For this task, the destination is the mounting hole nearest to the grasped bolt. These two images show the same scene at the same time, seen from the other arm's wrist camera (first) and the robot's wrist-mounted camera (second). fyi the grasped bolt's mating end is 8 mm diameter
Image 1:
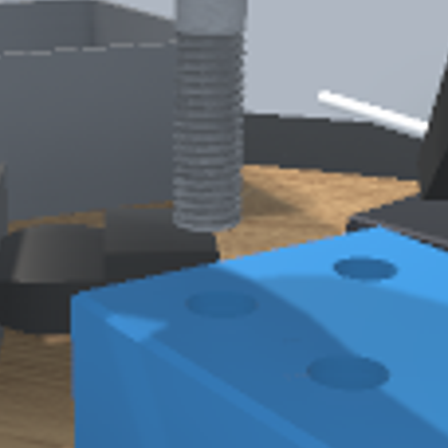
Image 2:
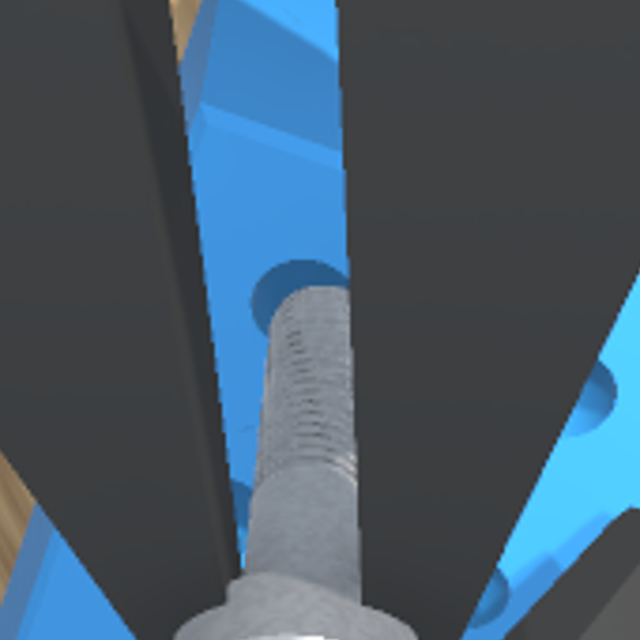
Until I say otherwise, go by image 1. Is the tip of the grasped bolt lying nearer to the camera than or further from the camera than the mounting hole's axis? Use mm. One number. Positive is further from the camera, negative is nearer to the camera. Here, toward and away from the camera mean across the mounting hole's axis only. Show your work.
Image 1: tip at (207, 221), mounting hole at (221, 304)
Image 2: tip at (324, 329), mounting hole at (304, 307)
Let g be the gap along the axis, d the offset away from image 1's camera, and s the offset to the right in image 1
s ≈ -1.8 mm
In image 1 it looks 9.2 mm out along the axis: 0.93 g + 0.37 d = 9.2
In image 2 it looks 1.6 mm across the axis (right is positive): 0.76 d + 0.64 s = 1.6
Solving: g = 8.5 mm, d = 3.6 mm
Answer: 3.6
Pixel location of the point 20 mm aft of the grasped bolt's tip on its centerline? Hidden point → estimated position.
(210, 46)
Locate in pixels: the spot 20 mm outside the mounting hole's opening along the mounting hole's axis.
(225, 130)
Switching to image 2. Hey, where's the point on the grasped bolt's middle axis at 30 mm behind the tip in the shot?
(303, 591)
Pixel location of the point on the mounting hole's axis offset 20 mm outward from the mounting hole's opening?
(290, 461)
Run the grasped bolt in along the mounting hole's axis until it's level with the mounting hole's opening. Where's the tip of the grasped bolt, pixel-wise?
(329, 267)
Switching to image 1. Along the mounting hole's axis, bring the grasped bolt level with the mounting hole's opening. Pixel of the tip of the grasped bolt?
(206, 292)
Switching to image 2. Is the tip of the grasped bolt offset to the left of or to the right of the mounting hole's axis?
Right
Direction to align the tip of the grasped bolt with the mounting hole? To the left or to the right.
Left
